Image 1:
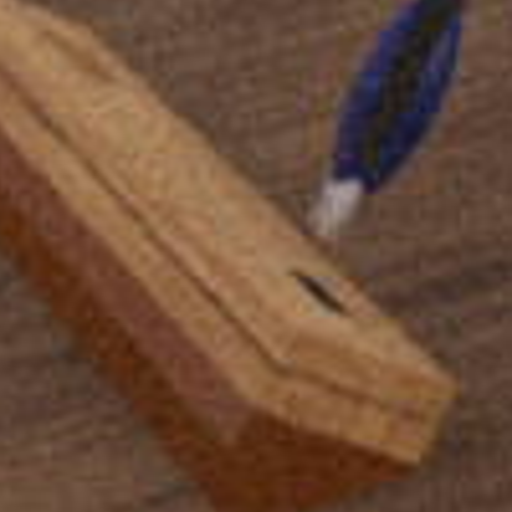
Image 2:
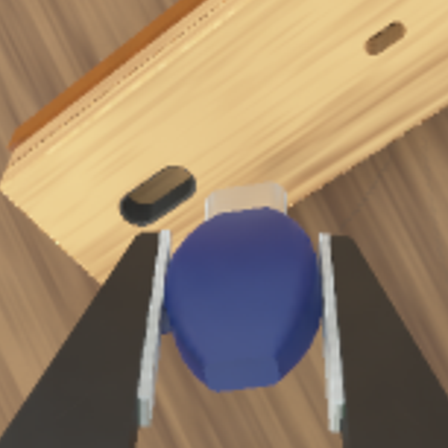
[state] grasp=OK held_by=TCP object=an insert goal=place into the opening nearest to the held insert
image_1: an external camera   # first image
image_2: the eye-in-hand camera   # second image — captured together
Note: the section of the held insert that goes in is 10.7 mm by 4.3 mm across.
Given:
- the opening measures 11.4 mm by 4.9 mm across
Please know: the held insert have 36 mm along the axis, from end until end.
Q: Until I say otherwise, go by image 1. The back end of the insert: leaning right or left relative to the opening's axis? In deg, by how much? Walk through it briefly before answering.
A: Tip at (325, 232)
10 mm back along its center line: (359, 164)
If it were straight, that would be at (360, 165)
The difference has a component of 1.8 px left
At about 7.7 px/mm, that's 1.8 / 7.7 = 0.2 mm
Its back end leans asin(0.2 / 10) = 1° that way, so its tip points right
=> left, 1°
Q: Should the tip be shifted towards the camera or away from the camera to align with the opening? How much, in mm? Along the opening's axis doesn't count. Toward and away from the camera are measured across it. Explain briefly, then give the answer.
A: Image 1: tip at (325, 232), opening at (319, 292)
Image 2: tip at (246, 198), opening at (157, 196)
Let g be the gap along the axis, d the offset away from image 1's camera, and s the offset to the right in image 1
s ≈ -3.0 mm
In image 1 it looks 7.2 mm out along the axis: 0.98 g + 0.21 d = 7.2
In image 2 it looks 11.4 mm across the axis (right is positive): 0.98 d + 0.21 s = 11.4
Solving: g = 4.7 mm, d = 12.3 mm
=> towards, 12.3 mm
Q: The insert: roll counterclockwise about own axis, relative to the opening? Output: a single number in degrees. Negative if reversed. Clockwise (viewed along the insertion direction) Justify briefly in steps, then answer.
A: Across its tip, its midline runs from (311, 224) to (338, 239)
Matched to the opening, that would run from (313, 227) to (336, 236)
So it's rolled about 29° clockwise
=> -29
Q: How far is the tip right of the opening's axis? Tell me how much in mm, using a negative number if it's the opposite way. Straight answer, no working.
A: -3.0
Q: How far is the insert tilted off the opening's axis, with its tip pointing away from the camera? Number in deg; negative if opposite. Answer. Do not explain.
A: -2
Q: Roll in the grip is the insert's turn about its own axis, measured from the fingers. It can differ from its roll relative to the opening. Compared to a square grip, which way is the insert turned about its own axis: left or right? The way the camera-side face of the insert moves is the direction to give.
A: right
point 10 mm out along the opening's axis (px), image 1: (356, 224)
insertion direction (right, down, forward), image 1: [-0.47, 0.88, 0.03]
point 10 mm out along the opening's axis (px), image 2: (149, 237)
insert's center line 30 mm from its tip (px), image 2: (242, 339)
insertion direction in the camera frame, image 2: [0.06, -0.61, 0.79]
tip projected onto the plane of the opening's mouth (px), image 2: (247, 180)
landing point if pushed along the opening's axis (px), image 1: (308, 263)
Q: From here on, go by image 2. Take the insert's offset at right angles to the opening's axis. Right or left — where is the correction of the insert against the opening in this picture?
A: Left
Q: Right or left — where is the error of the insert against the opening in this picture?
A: Right
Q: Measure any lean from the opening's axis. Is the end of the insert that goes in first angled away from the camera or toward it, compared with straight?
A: away
